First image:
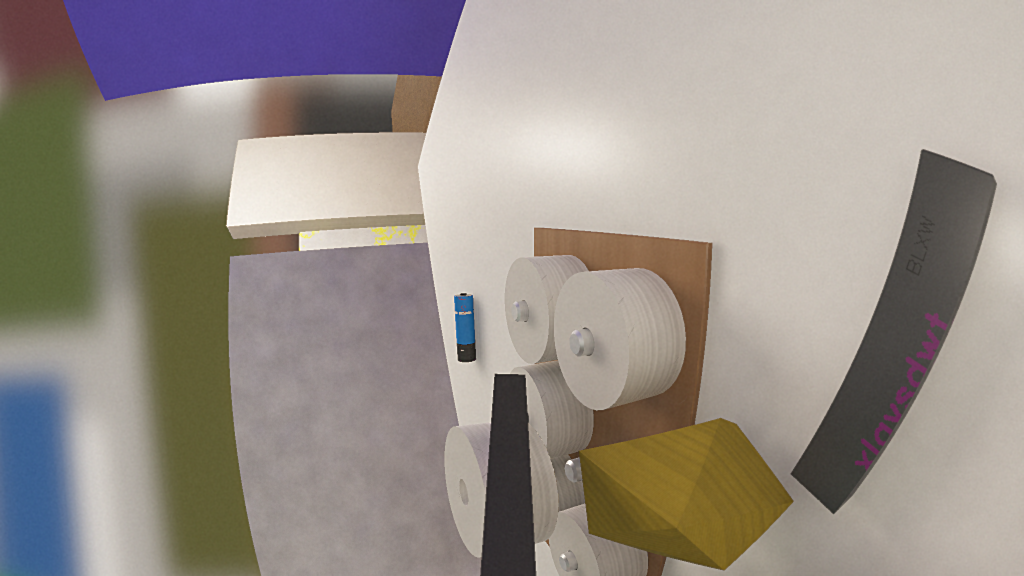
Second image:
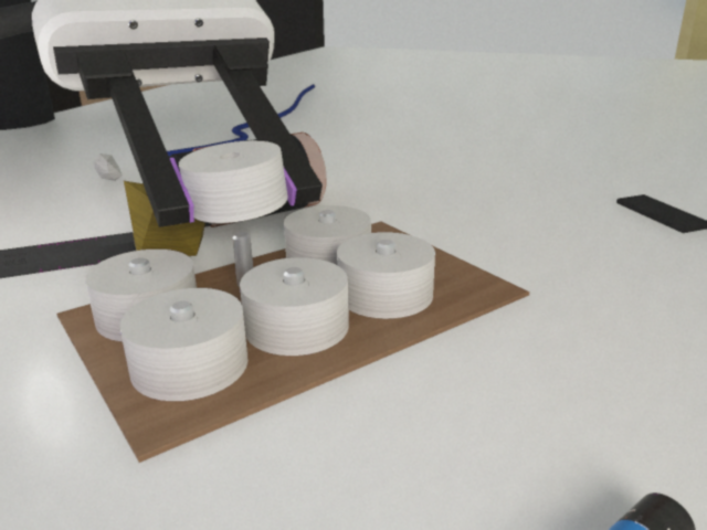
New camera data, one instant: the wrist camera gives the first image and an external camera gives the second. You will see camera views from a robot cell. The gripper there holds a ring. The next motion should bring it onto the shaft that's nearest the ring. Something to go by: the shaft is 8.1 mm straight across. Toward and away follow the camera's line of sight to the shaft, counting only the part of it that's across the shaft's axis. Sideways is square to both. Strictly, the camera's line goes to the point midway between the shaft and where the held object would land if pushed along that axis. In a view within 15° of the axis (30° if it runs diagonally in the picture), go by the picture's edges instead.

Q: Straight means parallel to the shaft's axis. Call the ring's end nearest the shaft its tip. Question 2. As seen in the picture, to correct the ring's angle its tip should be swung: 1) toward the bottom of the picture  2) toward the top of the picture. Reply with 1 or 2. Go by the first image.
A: 2

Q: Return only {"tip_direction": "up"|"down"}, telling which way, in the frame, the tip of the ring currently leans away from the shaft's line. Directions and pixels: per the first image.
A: {"tip_direction": "down"}

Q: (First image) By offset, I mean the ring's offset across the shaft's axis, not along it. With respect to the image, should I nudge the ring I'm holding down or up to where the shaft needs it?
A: down

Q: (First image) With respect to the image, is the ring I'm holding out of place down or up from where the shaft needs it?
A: up

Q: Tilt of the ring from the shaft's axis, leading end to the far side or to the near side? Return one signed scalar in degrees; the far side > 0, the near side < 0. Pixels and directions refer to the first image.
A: 4.0

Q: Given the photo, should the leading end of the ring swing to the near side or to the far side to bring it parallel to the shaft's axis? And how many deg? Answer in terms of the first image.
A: 4.0° to the near side

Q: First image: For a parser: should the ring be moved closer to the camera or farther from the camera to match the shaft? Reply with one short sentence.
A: It should be moved closer to the camera.

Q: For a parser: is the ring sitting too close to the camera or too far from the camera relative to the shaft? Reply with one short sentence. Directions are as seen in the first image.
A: It is too far from the camera.
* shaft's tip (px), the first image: [569, 472]
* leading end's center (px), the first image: [526, 480]
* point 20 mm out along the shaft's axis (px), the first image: [514, 487]
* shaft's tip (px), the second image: [241, 234]
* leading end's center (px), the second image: [239, 203]
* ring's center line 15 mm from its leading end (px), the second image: [233, 170]
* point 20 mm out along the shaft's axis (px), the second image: [236, 192]
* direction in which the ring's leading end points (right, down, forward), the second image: [0.09, 0.89, 0.45]
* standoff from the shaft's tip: 0.0152 m
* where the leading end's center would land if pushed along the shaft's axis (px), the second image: [242, 235]
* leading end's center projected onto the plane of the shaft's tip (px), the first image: [566, 469]

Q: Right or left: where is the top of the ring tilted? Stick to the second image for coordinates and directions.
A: left

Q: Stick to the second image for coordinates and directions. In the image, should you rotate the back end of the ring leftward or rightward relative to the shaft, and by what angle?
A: Rightward, 4.8°
